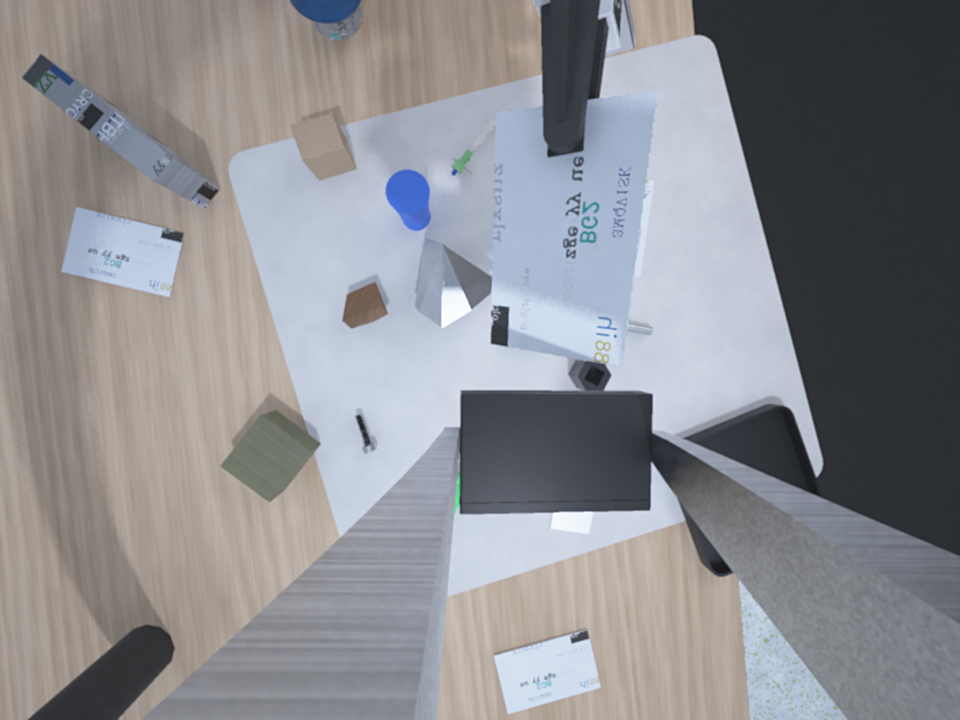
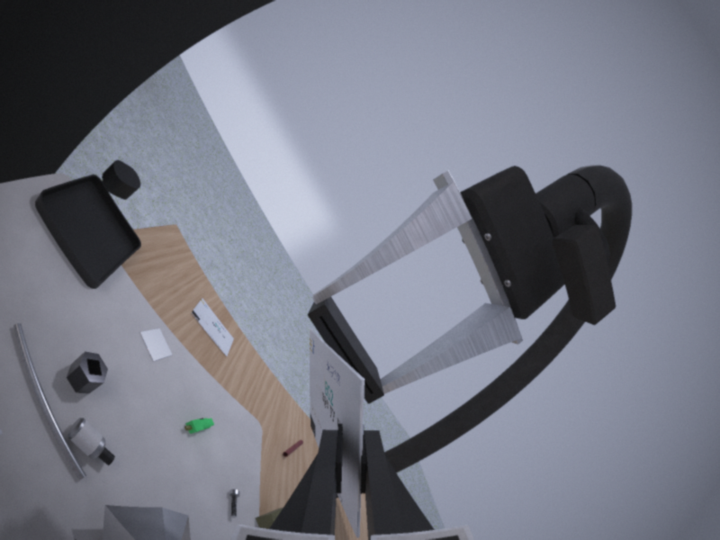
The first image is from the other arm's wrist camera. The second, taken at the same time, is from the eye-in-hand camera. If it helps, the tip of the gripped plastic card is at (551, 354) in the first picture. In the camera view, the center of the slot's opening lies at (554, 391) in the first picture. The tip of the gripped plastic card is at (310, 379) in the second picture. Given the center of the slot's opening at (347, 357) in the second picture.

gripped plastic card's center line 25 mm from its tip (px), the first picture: (555, 290)
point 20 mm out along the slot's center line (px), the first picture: (555, 333)
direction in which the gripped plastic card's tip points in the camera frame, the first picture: [-0.02, 0.95, 0.31]
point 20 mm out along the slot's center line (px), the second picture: (347, 372)
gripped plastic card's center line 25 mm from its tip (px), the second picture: (318, 396)
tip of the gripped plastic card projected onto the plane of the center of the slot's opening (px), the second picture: (312, 370)
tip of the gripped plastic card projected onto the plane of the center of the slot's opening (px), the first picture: (550, 386)
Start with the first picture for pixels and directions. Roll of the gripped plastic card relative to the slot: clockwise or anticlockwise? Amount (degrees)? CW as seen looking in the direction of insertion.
33.8° clockwise
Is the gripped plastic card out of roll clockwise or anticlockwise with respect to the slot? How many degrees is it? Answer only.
33.8° clockwise
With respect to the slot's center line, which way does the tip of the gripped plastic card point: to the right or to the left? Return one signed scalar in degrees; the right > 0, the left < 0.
-3.2
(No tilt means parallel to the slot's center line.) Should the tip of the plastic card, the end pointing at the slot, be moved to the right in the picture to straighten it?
Yes
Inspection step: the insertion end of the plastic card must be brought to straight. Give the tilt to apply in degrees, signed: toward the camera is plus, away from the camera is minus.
16.2°
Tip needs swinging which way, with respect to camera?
Toward the camera.
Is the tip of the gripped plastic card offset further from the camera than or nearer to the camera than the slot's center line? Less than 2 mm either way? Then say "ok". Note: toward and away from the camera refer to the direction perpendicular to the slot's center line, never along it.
further
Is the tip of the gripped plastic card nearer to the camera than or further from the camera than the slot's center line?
further
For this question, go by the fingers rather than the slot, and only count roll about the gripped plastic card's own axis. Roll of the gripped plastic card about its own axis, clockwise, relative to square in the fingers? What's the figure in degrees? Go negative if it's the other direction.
+0.1
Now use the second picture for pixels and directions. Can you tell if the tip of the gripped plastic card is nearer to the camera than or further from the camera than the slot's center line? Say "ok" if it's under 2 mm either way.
further
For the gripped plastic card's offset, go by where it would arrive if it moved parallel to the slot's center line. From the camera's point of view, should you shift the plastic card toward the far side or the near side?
The near side
